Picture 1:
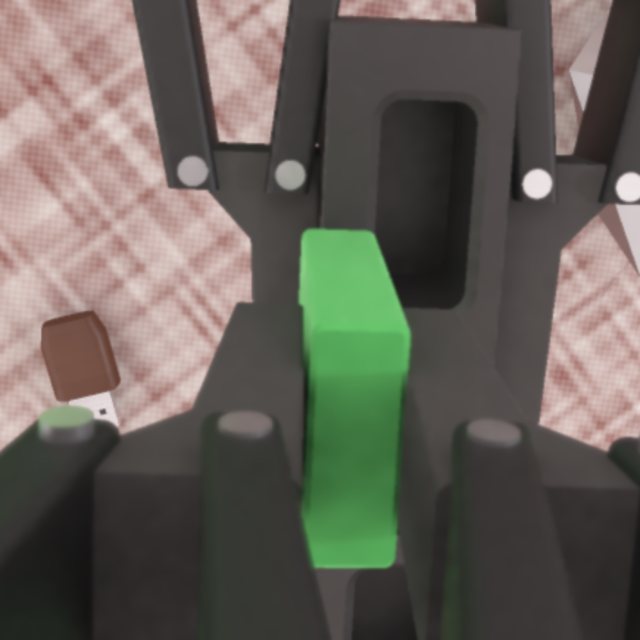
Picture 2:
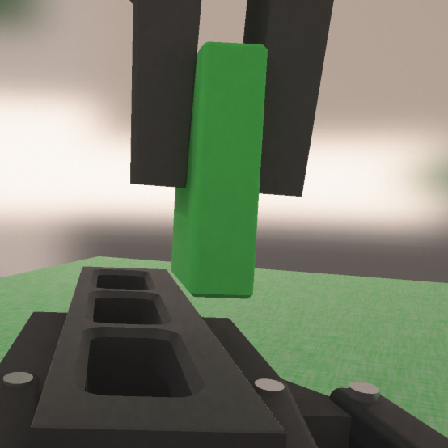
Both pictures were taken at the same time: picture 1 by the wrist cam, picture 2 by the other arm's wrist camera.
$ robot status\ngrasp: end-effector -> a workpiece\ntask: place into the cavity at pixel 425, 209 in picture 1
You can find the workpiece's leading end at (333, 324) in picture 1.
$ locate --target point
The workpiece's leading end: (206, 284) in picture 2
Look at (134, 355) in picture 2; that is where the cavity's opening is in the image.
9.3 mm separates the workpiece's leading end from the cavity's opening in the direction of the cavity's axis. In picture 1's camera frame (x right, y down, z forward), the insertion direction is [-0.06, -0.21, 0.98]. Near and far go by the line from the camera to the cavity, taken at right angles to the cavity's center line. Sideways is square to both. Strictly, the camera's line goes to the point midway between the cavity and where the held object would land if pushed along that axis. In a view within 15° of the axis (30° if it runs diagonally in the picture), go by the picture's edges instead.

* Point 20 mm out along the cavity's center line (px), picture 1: (446, 242)
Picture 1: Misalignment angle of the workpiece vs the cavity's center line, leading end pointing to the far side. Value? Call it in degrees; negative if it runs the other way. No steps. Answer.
-1
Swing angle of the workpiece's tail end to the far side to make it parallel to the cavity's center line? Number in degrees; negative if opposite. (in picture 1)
-1
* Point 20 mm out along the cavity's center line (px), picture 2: (140, 231)
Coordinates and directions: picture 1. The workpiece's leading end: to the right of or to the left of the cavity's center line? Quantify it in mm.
Left, 18.9 mm
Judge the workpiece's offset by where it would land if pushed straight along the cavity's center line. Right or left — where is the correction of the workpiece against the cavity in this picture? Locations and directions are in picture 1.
Right
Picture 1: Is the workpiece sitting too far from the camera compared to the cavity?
Yes
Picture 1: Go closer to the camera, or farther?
Closer.
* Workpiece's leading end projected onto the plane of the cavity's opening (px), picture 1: (330, 304)
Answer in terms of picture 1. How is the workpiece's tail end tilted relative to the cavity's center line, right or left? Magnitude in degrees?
0 deg
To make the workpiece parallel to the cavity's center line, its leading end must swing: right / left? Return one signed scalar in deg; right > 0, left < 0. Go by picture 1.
0
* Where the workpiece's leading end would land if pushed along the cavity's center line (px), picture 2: (204, 333)
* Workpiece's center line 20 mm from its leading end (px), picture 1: (342, 377)
